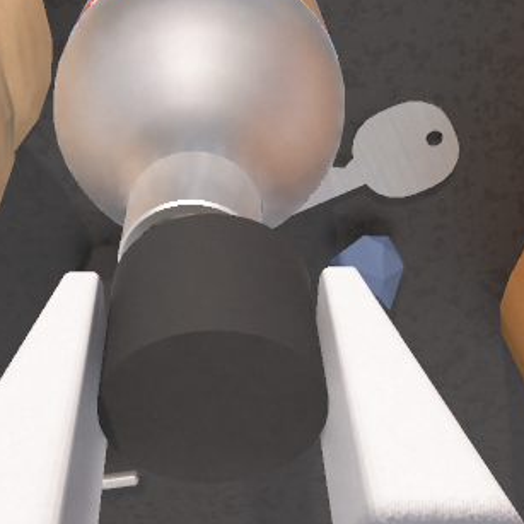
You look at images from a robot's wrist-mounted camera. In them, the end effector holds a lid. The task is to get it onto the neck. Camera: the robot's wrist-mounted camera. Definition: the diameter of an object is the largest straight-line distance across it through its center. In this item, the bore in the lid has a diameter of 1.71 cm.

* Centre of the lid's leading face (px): (211, 288)
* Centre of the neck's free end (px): (191, 266)
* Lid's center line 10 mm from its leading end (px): (212, 366)
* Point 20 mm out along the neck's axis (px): (184, 403)
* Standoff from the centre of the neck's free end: 5 mm
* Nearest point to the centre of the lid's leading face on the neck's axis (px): (190, 292)
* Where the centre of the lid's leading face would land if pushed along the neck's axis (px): (211, 262)
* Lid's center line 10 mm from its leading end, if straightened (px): (210, 355)

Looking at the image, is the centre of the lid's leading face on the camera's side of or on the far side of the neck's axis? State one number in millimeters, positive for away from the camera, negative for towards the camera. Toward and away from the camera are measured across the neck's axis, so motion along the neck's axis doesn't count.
0

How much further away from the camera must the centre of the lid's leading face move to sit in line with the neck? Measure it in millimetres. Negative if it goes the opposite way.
0

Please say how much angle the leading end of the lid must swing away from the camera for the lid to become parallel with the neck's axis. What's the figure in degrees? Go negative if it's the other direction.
7.5

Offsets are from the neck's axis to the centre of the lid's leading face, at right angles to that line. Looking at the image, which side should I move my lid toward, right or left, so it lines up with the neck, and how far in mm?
Left, 2 mm

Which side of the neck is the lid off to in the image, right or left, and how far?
Right, 2 mm
